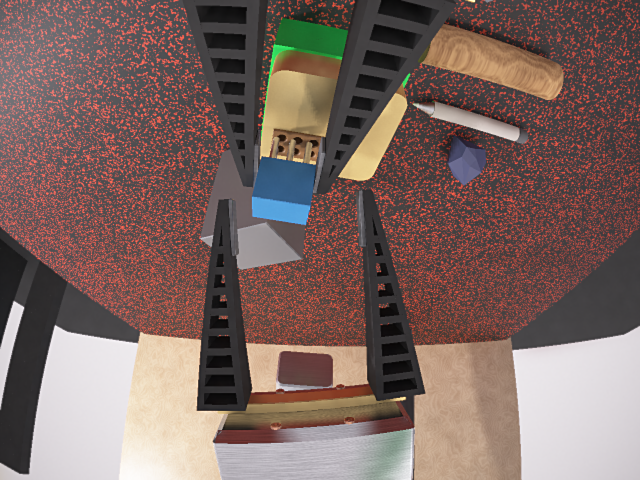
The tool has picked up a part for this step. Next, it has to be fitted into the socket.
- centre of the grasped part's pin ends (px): [292, 146]
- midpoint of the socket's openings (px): [296, 146]
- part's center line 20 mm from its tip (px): [286, 179]
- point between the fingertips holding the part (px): [285, 182]
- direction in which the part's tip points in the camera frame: [0.10, -0.88, 0.46]
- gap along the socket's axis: 4 mm
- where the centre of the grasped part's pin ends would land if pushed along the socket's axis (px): [292, 141]
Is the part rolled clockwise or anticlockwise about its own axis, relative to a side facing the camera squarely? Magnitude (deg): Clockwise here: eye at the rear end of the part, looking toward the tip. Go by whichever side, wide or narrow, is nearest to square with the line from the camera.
1.9 degrees anticlockwise
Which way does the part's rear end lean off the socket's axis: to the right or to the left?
left
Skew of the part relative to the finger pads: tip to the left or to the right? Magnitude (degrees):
4.1 degrees right
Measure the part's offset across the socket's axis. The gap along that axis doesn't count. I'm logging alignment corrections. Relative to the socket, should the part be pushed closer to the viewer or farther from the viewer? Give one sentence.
It should be pushed farther from the viewer.
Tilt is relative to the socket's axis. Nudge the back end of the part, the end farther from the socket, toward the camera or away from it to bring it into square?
Toward the camera
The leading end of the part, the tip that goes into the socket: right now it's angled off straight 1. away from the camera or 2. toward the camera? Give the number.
2
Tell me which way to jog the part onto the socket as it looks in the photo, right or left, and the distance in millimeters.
Right, 2 millimeters
